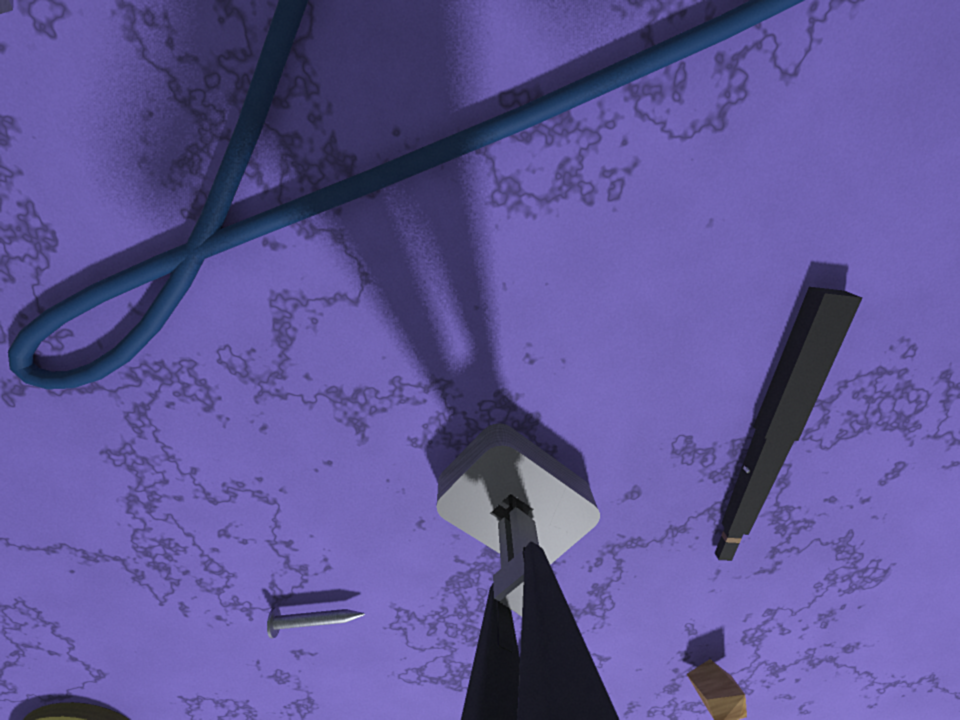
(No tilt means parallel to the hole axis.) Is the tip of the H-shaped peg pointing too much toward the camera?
No
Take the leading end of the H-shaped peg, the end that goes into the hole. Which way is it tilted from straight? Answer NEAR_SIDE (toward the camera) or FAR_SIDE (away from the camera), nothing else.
FAR_SIDE
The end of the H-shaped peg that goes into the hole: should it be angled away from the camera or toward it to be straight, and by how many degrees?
Toward the camera, 2°
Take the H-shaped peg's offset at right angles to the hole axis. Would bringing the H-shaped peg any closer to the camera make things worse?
No
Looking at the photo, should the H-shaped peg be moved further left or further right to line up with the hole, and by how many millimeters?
Further left, 0.9 mm
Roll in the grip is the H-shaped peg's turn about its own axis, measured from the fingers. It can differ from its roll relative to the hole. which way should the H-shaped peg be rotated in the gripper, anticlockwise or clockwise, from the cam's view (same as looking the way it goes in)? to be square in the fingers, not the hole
anticlockwise
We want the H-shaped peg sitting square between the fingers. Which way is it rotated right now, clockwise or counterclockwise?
Right now it's rotated clockwise, by 8°.
